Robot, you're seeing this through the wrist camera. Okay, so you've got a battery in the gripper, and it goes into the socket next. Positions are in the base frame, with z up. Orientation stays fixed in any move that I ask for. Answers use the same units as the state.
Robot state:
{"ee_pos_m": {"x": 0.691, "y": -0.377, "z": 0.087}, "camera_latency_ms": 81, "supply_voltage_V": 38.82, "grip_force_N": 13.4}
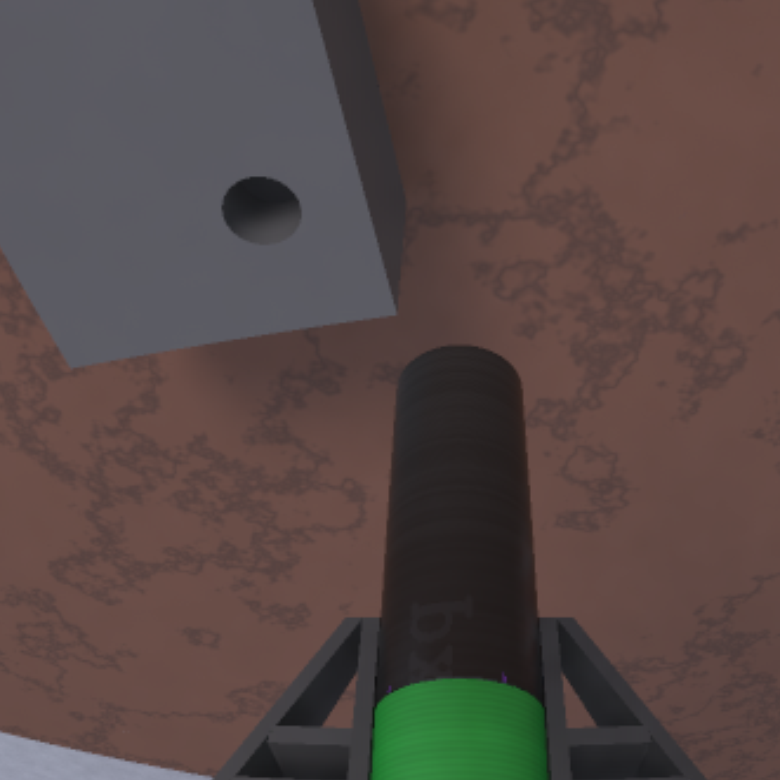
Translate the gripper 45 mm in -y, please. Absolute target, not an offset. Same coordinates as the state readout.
{"x": 0.691, "y": -0.422, "z": 0.087}
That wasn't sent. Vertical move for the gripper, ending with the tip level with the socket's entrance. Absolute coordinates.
{"x": 0.691, "y": -0.377, "z": 0.026}
